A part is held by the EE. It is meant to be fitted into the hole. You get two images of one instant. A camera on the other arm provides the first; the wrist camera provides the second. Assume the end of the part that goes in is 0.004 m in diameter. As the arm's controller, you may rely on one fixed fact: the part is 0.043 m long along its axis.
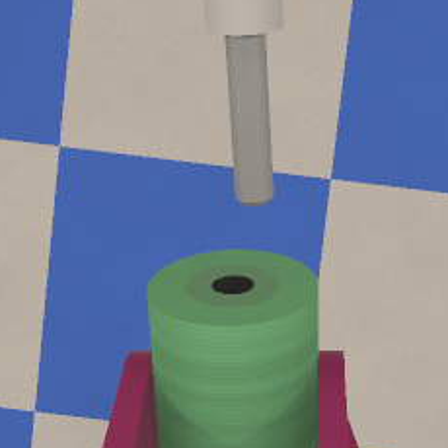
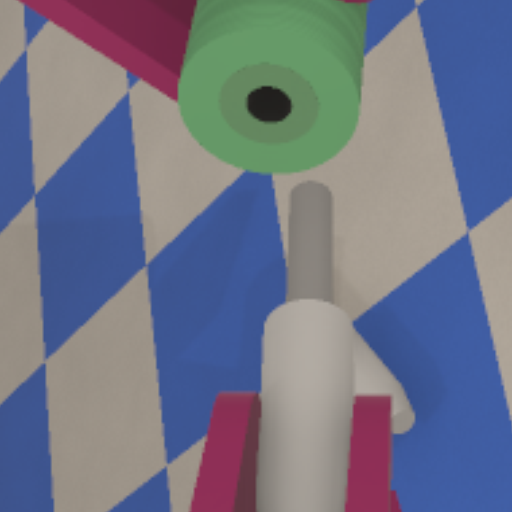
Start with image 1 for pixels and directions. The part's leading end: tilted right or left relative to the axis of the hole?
Right

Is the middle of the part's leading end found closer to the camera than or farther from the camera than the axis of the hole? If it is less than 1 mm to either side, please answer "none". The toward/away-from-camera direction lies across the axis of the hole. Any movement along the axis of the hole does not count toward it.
Farther

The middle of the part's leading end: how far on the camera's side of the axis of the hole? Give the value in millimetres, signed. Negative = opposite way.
-6.4

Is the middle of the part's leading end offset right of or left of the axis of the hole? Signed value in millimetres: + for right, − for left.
2.5

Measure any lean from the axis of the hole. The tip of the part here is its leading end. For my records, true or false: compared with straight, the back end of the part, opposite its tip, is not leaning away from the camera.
False

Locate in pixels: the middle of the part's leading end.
(254, 201)

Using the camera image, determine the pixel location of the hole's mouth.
(233, 285)

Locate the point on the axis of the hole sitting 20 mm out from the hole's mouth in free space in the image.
(225, 93)

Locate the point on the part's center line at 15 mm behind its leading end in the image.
(246, 58)

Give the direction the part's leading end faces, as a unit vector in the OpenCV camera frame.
[0.03, 0.93, 0.38]

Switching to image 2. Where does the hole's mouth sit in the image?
(268, 104)

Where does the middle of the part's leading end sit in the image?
(311, 193)

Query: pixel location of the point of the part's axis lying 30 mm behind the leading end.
(306, 439)

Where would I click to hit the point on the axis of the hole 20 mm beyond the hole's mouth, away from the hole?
(247, 247)

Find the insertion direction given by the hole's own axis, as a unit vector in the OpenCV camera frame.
[0.00, -0.69, 0.72]

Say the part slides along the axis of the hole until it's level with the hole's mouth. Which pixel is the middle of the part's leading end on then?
(315, 149)

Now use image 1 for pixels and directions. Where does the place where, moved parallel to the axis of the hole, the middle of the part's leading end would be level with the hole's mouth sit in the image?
(256, 257)

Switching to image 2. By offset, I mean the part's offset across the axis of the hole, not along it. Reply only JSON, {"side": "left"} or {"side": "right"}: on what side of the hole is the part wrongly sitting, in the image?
{"side": "right"}

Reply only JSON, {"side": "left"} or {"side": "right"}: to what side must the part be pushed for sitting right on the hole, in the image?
{"side": "left"}
